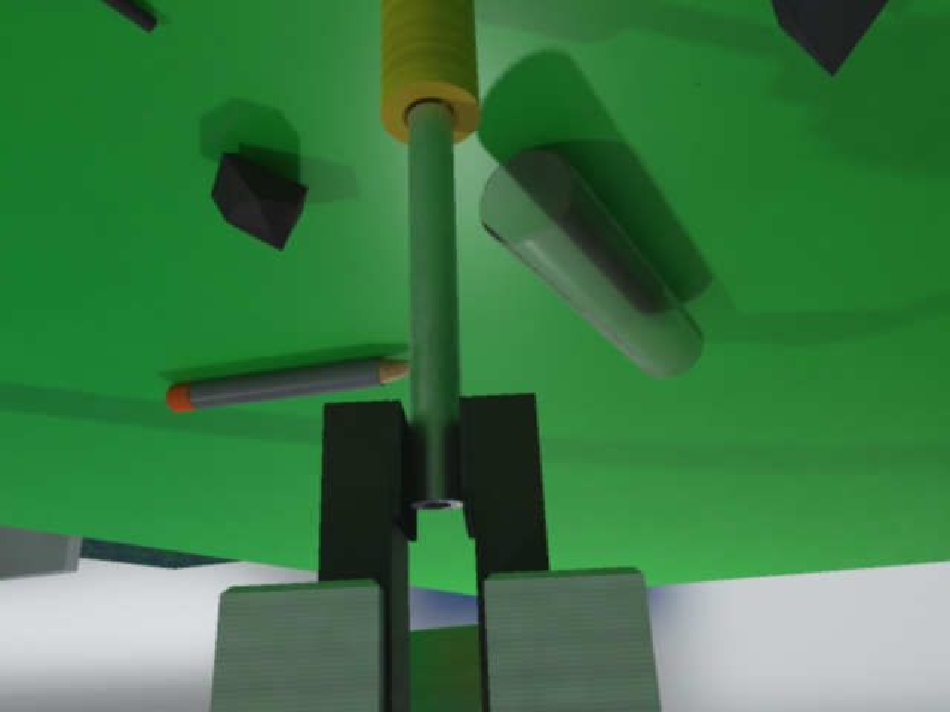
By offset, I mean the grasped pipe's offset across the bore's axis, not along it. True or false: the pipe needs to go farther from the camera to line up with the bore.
True
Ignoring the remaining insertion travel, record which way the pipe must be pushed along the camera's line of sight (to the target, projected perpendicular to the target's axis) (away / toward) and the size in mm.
Away, 1.5 mm
